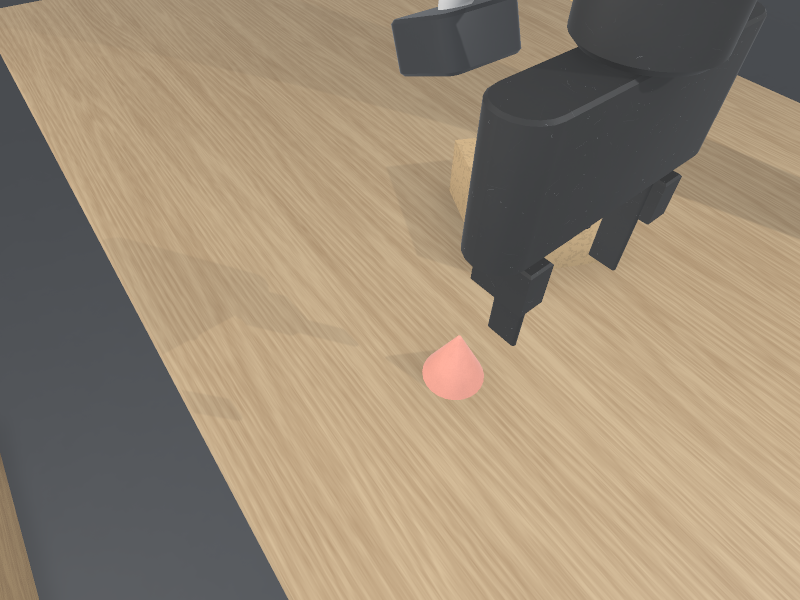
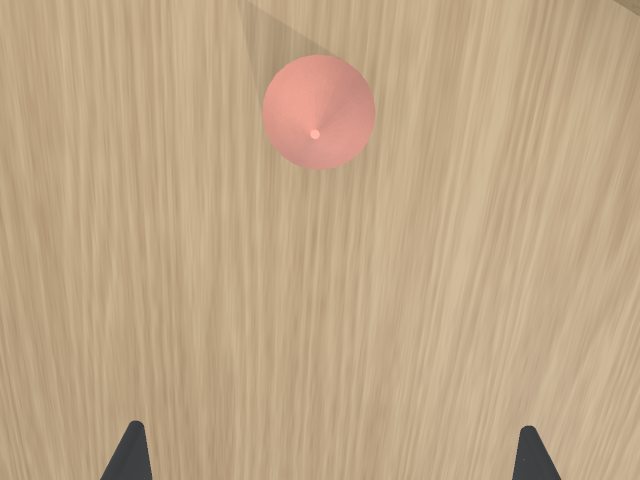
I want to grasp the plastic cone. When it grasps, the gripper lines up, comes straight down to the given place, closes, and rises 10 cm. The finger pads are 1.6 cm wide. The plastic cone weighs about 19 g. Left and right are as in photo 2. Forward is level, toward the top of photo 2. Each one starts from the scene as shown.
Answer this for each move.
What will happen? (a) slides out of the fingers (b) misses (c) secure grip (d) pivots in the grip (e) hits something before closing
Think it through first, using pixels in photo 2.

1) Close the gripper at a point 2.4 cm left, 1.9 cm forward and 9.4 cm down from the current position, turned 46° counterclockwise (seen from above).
Open fingertips: [199, 278] and [337, 138]
Their height above the table: 2.5 cm
Way in: a finger hits the plastic cone at [322, 129].
Answer: e

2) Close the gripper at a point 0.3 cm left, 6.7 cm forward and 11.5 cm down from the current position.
Open fingertips: [222, 67] and [427, 66]
Their height above the table: 0.5 cm
Way in: clear.
The fingers overlap it by 2.0 cm from their tips.
They meet a corner or a slope.
That's too steep for friction to hold.
Answer: a
